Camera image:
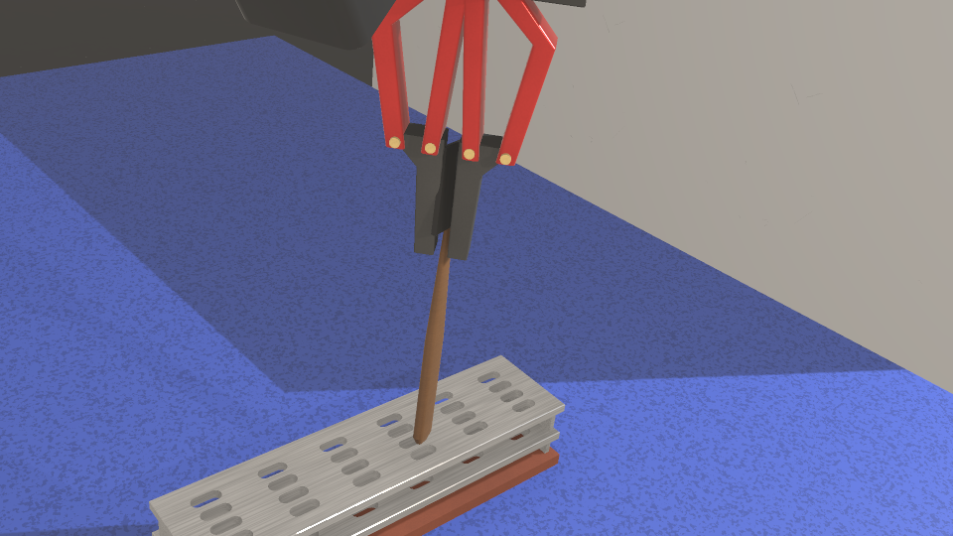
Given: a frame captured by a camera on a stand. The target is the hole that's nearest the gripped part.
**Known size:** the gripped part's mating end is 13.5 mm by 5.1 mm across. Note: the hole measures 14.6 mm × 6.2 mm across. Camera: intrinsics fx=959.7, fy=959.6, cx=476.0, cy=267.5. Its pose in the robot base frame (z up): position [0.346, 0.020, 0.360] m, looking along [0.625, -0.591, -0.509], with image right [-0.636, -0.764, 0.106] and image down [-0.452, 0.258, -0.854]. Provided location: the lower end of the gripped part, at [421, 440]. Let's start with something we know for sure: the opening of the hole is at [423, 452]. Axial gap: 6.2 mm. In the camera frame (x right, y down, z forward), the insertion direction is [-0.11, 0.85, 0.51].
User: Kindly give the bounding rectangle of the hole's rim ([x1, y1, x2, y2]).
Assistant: [410, 444, 436, 459]

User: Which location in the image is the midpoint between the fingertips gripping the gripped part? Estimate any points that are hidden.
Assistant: [442, 249]

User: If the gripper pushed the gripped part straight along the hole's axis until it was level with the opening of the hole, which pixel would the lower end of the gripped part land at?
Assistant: [420, 450]

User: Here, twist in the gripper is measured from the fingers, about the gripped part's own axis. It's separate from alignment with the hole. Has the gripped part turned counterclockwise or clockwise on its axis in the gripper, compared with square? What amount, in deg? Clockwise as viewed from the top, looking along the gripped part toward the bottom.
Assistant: Clockwise, 18 degrees

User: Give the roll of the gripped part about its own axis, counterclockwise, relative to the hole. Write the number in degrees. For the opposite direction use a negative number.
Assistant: 25

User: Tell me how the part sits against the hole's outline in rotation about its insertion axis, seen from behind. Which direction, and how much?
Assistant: Counterclockwise, 25 degrees

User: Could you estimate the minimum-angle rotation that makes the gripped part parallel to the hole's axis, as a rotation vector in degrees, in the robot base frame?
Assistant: [-7, -6, 0]

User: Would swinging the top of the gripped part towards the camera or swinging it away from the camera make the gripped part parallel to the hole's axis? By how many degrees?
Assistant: Towards, 9 degrees

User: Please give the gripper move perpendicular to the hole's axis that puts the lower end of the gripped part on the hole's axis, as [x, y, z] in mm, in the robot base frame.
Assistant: [-2.0, -0.4, 0.0]

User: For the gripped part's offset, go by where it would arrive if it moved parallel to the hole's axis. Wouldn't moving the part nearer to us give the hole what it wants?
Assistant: Yes

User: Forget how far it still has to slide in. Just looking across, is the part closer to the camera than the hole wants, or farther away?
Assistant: farther away

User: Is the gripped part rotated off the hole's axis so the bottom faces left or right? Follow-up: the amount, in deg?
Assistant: Left, 1 degree

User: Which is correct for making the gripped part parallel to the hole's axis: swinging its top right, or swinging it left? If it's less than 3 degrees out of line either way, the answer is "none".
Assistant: none
